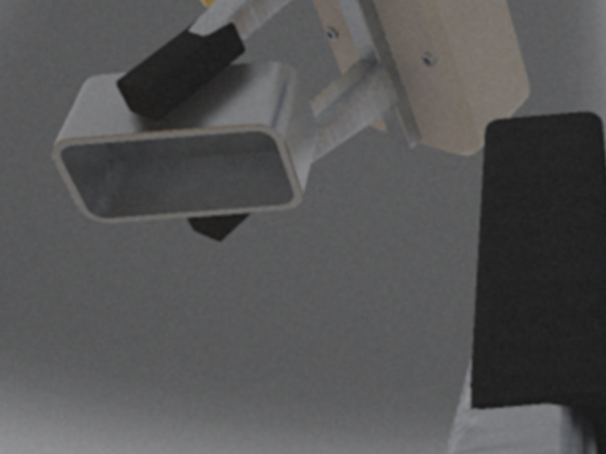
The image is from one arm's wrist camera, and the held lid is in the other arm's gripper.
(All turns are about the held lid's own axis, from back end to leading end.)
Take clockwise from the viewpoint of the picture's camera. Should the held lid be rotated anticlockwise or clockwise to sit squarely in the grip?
Anticlockwise
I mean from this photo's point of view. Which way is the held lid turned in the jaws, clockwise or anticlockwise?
Clockwise
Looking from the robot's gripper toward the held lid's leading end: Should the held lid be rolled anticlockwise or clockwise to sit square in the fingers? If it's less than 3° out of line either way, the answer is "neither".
Clockwise
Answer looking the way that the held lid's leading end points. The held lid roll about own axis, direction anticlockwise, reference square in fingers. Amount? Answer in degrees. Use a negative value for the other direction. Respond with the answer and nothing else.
6
